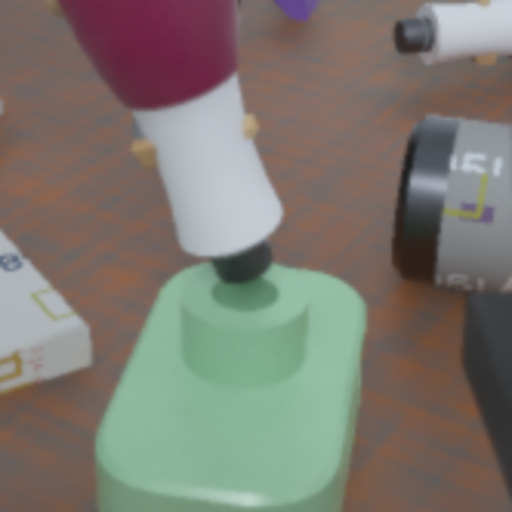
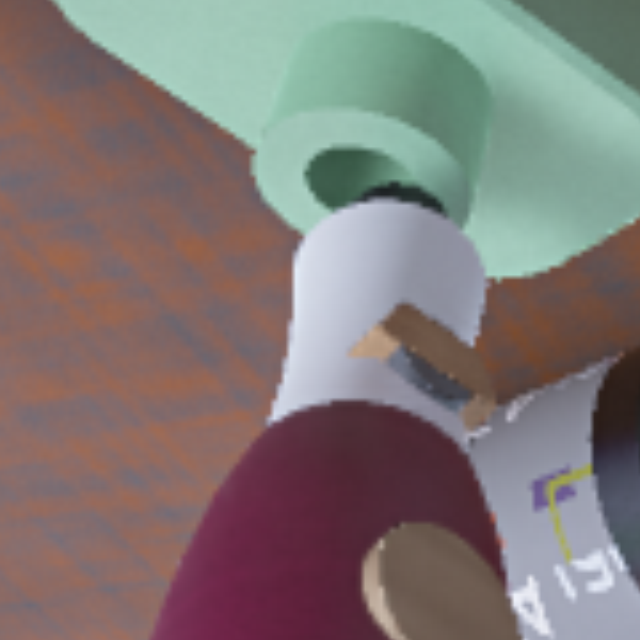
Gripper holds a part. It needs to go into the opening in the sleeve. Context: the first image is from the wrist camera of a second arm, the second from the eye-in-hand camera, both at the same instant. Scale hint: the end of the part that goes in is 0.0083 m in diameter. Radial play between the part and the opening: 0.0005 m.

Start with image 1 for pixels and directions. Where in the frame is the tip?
(245, 267)
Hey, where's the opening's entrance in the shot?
(245, 292)
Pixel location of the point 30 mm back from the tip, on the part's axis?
(177, 75)
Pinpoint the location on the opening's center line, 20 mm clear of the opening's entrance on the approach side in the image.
(248, 161)
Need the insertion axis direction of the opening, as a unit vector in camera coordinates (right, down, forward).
[-0.02, 0.85, 0.52]
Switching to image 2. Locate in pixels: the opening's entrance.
(362, 185)
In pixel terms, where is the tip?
(398, 224)
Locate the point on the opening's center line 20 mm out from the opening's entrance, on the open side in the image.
(297, 405)
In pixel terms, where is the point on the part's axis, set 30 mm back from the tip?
(357, 505)
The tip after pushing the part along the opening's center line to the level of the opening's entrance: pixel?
(403, 206)
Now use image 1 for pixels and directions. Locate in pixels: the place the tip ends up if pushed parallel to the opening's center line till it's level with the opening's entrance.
(244, 278)
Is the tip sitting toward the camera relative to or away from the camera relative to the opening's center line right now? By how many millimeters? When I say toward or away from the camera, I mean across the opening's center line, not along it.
Away, 3.7 mm
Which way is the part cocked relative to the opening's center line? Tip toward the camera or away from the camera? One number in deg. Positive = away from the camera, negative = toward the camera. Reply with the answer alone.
2
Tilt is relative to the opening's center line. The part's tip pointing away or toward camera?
away
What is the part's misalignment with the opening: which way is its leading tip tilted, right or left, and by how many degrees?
Right, 18 degrees
